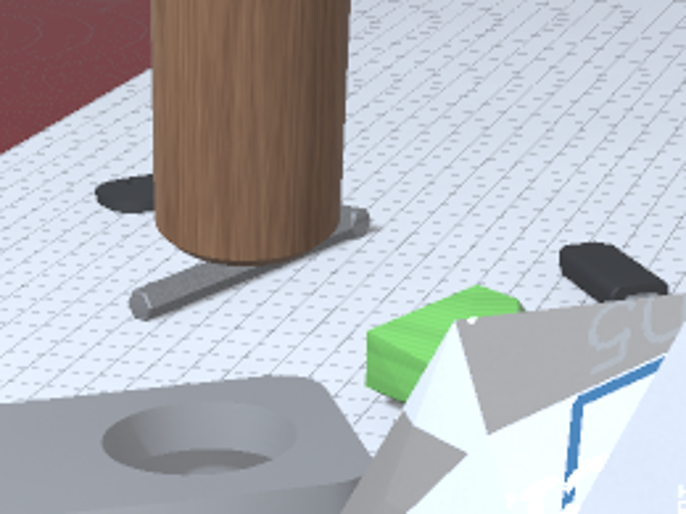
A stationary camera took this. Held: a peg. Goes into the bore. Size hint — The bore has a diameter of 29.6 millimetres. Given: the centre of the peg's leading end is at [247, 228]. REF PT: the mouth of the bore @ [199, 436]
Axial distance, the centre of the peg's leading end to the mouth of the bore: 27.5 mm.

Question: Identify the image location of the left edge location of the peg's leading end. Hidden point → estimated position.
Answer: [168, 230]
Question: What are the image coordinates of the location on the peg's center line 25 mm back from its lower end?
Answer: [249, 63]
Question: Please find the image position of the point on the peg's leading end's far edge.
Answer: [245, 192]
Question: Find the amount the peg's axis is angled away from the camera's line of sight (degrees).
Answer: 63°
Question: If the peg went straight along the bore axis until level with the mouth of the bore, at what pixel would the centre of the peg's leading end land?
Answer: [251, 404]
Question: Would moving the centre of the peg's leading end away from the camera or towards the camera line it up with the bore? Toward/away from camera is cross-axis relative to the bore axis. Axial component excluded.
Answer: towards
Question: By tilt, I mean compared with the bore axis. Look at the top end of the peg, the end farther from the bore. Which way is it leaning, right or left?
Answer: Right
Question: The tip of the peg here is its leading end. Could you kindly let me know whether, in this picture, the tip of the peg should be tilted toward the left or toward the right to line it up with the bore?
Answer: The tip should be tilted toward the right.
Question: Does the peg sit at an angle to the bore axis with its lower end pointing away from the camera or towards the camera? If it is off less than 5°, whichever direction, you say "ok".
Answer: away
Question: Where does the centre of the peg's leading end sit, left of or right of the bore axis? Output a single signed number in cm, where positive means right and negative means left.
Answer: 0.8
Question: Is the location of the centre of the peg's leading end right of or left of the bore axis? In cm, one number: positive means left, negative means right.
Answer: -0.8
